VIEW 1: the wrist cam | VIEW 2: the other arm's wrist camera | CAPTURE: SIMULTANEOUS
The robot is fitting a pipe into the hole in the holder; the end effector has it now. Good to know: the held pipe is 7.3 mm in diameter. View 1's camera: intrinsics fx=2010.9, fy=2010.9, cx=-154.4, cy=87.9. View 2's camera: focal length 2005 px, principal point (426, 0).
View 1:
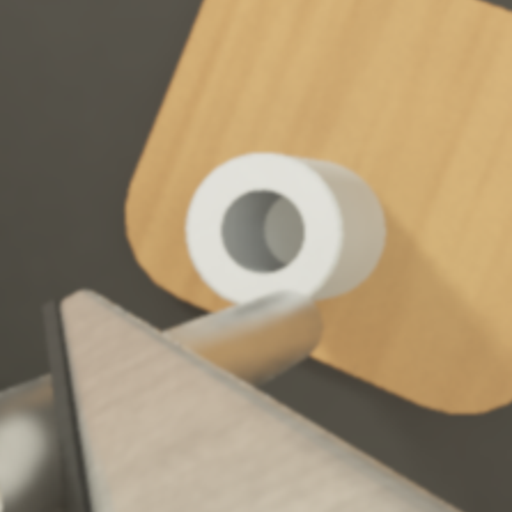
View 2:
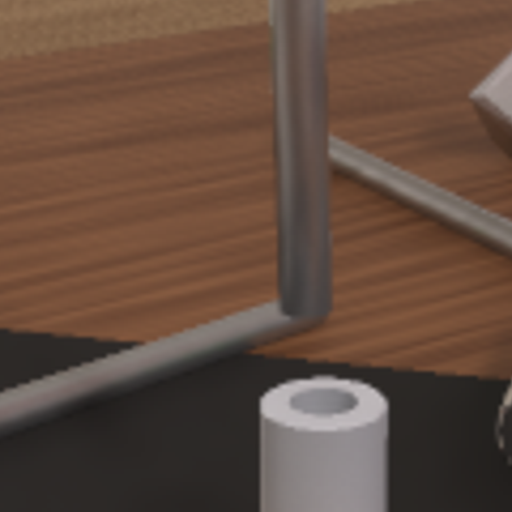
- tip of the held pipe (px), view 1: (286, 325)
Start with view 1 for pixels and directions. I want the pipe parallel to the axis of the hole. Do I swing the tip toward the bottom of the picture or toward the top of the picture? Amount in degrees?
down, 1°
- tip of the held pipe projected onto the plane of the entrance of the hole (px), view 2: (305, 372)
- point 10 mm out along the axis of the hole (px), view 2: (324, 328)
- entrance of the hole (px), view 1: (262, 231)
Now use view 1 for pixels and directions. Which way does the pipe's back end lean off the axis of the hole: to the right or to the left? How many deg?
right, 2°
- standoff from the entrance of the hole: 8.9 mm
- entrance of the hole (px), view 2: (323, 401)
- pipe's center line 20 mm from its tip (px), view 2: (302, 162)
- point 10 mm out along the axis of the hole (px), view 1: (242, 232)
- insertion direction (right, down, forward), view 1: [0.39, 0.06, 0.92]
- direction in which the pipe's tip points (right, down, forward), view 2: [0.02, 0.99, 0.17]
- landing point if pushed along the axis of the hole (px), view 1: (302, 321)
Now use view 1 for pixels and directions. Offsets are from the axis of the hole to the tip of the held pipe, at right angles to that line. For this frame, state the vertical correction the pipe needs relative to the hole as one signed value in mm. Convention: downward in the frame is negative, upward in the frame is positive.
+9.3 mm
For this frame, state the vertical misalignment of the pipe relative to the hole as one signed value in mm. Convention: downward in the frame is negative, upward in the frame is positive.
-9.3 mm
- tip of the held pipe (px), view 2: (306, 309)
